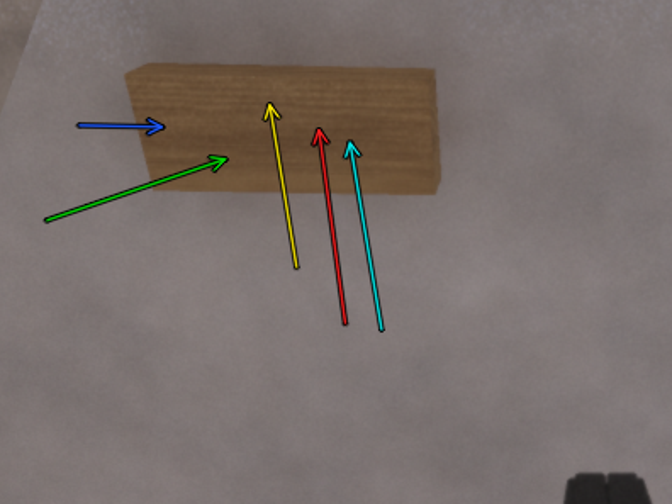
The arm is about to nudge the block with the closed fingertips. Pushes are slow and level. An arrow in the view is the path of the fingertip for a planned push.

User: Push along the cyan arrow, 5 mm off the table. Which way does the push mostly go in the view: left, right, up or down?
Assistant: up

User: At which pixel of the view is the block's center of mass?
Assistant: [293, 129]

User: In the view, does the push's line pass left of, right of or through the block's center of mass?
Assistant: Right of it

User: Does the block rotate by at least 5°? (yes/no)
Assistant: yes
